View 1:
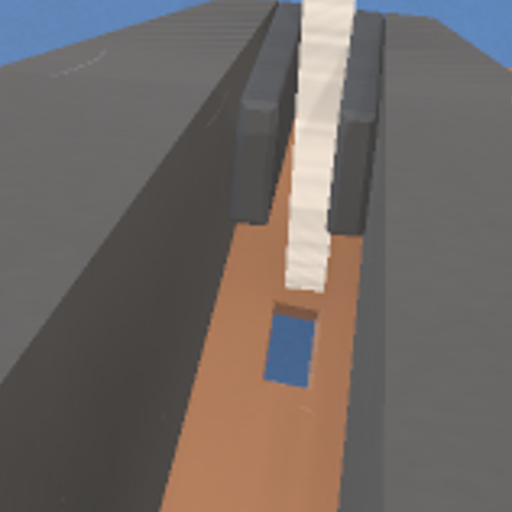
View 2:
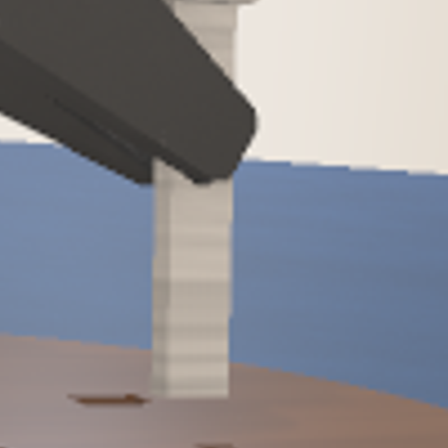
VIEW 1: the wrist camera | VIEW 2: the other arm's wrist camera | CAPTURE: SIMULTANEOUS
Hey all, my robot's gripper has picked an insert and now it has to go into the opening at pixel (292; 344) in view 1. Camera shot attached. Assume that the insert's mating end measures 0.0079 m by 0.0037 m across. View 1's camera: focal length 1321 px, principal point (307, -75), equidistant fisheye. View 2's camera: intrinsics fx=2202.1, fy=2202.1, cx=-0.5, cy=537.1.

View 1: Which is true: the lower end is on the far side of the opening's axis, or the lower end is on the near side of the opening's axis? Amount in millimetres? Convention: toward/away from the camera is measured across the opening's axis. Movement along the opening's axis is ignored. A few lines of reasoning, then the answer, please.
View 1: lower end at (308, 255), opening at (292, 344)
View 2: lower end at (189, 395), opening at (111, 400)
Let g be the gap along the axis, d the offset away from view 1's camera, and s the offset to the right in view 1
s ≈ -1.7 mm
In view 1 it looks 8.5 mm out along the axis: 0.52 g + 0.86 d + 0.01 s = 8.5
In view 2 it looks 1.4 mm out along the axis: 0.98 g + 0.06 d - 0.19 s = 1.4
Solving: g = 0.5 mm, d = 9.6 mm
Final answer: 9.6 mm to the far side
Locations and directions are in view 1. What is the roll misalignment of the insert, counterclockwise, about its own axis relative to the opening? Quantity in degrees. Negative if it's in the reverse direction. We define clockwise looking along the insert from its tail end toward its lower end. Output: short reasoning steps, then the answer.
Across its lower end, its midline runs from (289, 253) to (328, 257)
Matched to the opening, that would run from (289, 253) to (328, 257)
So it's rolled about 0°
Final answer: 0
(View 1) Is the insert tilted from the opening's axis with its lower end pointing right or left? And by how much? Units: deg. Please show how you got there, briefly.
Lower end at (308, 255)
30 mm back along its center line: (327, 41)
If it were straight, that would be at (386, 52)
The difference has a component of 58.8 px left
At about 12.68 px/mm, that's 58.8 / 12.68 = 4.6 mm
Its tail end leans asin(4.6 / 30) = 9° that way, so its lower end points right
Final answer: 9° right
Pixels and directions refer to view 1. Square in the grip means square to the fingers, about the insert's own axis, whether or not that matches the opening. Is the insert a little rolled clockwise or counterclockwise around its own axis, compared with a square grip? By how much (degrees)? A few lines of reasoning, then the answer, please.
Across its lower end, its midline runs from (289, 253) to (328, 257)
Square in the fingers, that would run from (289, 253) to (328, 257)
So it's rolled about 0°
Final answer: 0°
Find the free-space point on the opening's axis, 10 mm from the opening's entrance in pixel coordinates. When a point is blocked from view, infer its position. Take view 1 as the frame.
(315, 289)
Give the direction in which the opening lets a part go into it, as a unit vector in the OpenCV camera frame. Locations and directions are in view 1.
[-0.20, 0.72, 0.66]
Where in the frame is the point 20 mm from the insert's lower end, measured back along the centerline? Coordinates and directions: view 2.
(193, 215)
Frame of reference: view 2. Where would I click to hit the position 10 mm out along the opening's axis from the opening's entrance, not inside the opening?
(119, 311)
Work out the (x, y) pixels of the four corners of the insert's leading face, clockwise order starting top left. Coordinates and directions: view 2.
(150, 394), (210, 393), (227, 395), (167, 396)
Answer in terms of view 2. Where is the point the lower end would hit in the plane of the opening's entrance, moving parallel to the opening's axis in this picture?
(188, 399)
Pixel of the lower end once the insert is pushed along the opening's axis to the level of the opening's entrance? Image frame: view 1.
(308, 258)
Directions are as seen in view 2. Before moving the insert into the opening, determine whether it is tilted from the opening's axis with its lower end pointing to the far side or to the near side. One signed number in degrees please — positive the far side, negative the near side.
-8
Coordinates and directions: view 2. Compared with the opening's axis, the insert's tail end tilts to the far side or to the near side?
Far side
